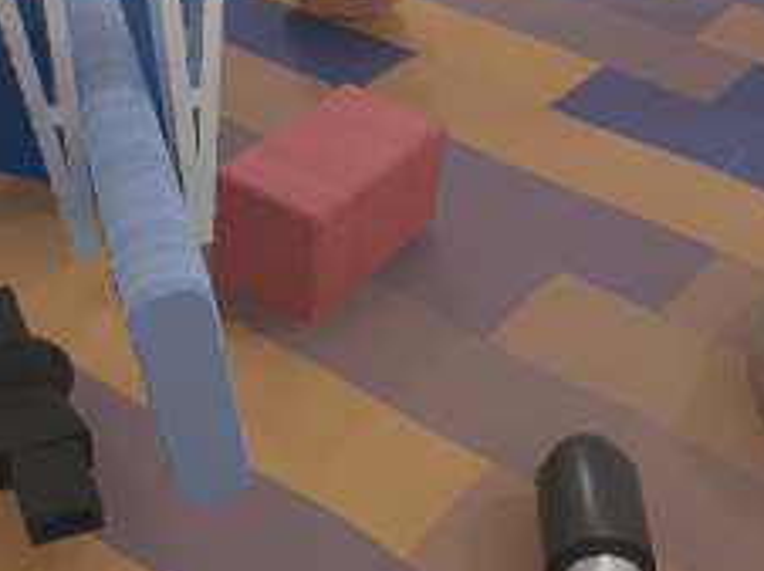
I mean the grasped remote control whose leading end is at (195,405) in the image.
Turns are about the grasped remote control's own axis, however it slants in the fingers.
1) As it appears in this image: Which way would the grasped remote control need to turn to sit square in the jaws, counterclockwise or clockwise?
clockwise

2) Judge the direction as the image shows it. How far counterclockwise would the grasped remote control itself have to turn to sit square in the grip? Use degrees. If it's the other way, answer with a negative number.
-8

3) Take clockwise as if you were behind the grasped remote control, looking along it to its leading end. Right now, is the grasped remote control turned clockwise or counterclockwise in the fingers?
clockwise
